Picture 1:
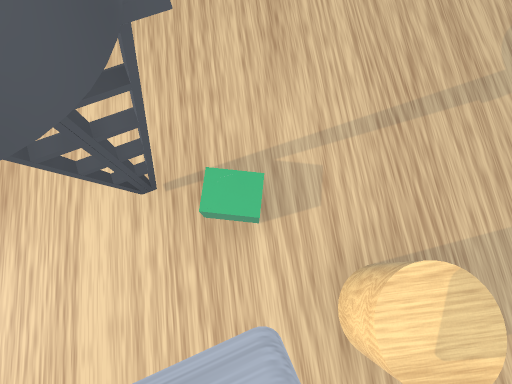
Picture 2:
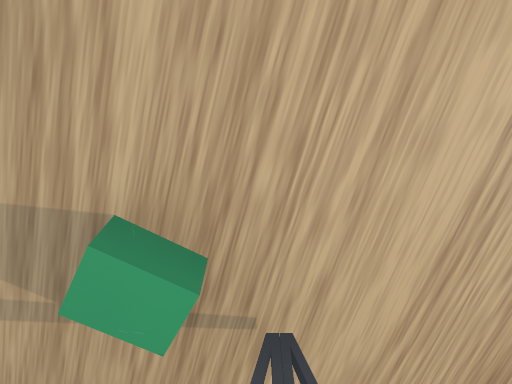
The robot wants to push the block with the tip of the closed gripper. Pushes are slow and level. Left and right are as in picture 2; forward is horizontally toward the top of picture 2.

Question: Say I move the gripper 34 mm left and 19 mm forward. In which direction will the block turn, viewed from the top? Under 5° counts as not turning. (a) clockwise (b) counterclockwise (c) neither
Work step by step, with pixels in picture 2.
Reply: The push goes from (278, 338) to (178, 294).
In picture 2, it goes mostly left.
The center of mass is at (138, 284). Projected to the push's height, it's at (141, 278).
The push's line passes through the center of mass.
Pushing left, through the center of mass, slides it with almost no turn.
Answer: c
